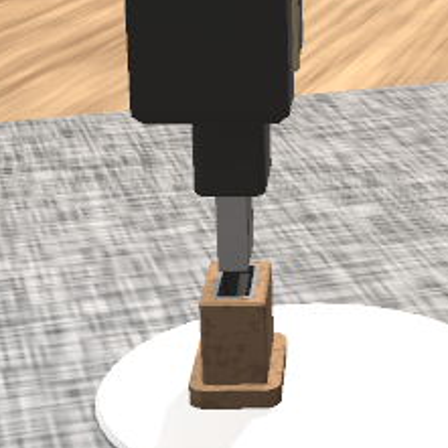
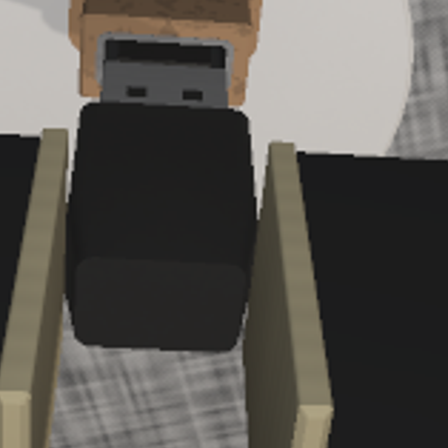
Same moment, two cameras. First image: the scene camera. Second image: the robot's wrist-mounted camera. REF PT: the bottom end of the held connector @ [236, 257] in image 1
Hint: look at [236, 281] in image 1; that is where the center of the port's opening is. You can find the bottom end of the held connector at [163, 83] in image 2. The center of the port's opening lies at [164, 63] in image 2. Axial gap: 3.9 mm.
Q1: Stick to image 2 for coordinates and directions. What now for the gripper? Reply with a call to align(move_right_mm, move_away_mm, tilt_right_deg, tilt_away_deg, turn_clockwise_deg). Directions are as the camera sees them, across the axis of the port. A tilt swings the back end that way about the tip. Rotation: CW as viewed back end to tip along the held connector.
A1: align(0.0, -0.1, 0, 0, 0)

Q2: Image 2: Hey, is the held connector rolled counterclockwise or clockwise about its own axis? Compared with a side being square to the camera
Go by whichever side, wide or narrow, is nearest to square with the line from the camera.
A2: clockwise
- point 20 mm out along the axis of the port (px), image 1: [232, 154]
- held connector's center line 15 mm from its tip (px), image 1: [233, 162]
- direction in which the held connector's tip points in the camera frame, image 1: [0.01, 0.96, 0.28]
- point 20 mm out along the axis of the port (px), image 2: [161, 175]
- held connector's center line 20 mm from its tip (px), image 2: [161, 202]
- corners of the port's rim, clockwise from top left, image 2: [104, 38], [227, 46], [222, 87], [102, 80]
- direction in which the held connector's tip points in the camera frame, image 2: [-0.03, -0.51, 0.86]
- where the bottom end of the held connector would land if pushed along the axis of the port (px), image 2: [164, 64]
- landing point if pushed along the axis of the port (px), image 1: [237, 281]
